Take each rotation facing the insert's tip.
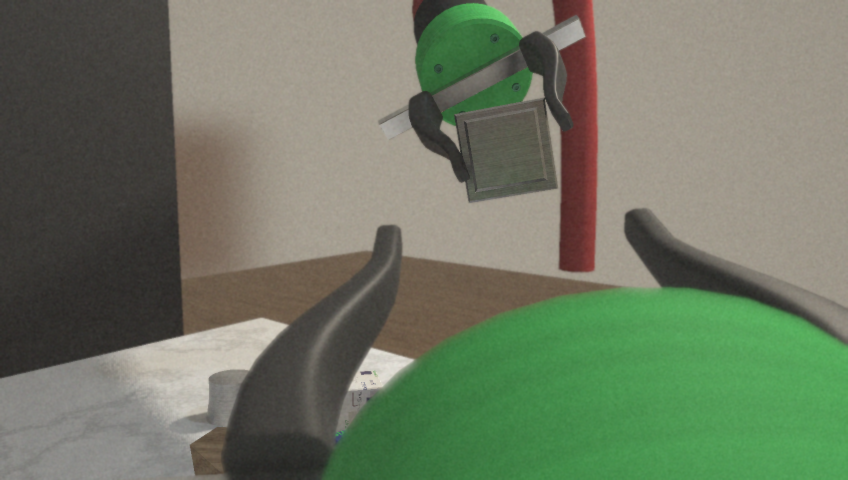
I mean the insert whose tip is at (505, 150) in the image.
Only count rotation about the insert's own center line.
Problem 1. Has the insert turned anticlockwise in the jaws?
no
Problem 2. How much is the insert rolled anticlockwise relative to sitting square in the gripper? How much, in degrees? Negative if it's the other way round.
-17
